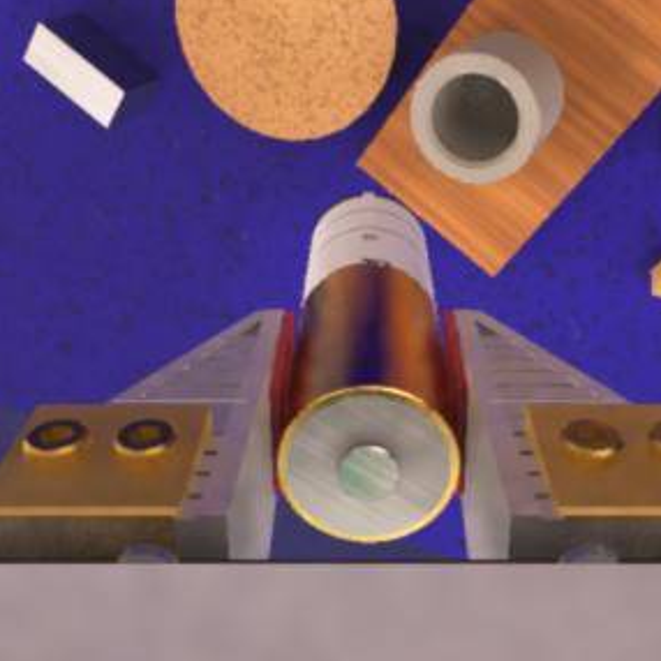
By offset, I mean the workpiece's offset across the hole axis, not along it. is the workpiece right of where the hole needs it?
no

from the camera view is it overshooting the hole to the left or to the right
to the left

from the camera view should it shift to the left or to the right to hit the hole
to the right

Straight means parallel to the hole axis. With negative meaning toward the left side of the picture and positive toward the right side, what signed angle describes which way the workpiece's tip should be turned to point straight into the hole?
+22°

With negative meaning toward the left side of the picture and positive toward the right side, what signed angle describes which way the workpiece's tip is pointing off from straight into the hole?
-22°

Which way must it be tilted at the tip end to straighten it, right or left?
right

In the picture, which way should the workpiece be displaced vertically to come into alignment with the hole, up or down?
Up

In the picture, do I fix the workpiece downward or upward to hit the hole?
Fix it upward in the picture.
